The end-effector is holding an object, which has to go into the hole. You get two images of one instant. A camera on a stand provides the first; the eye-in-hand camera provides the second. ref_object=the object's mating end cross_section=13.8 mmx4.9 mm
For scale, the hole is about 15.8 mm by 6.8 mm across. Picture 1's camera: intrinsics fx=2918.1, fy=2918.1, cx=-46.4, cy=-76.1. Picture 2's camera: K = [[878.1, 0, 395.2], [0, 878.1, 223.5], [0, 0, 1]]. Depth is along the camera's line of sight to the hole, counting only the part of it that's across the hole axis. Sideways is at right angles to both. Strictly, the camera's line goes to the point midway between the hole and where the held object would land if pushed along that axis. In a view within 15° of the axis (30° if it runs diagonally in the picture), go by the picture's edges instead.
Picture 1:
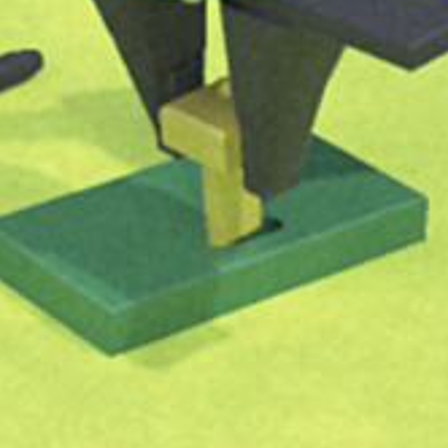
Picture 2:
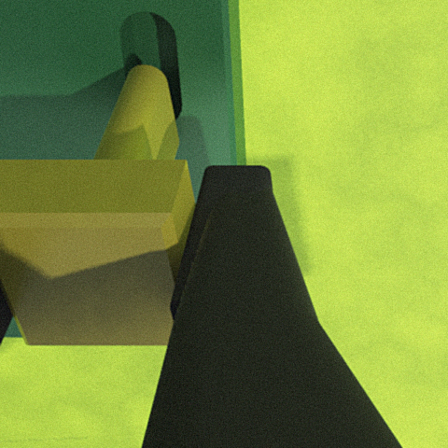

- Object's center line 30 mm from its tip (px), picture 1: (225, 109)
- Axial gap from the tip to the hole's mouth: 1.0 mm
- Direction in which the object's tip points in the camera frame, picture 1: [0.11, 0.90, 0.42]
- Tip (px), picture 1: (234, 231)
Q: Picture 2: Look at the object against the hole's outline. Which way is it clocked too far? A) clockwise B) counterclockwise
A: B
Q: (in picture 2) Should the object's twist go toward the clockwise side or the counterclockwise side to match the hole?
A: clockwise
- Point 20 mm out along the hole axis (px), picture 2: (118, 151)
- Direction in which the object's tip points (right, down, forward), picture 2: [0.00, -0.67, 0.74]
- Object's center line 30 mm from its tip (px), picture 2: (95, 278)
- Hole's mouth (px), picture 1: (252, 229)
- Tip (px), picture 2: (154, 111)
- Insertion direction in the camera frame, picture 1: [-0.01, 0.92, 0.39]
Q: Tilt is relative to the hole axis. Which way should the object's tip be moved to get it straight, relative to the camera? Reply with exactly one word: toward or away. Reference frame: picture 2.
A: away
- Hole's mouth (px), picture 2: (151, 71)
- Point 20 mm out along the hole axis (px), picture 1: (257, 146)
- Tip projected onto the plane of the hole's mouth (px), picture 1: (234, 235)
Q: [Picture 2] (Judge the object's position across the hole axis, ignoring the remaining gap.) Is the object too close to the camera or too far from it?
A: Too far
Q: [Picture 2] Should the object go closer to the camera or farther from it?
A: Closer
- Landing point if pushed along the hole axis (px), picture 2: (155, 107)
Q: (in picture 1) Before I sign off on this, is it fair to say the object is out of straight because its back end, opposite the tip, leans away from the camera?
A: No
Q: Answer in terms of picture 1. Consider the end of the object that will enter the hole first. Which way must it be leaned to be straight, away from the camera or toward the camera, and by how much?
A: Toward the camera, 3°
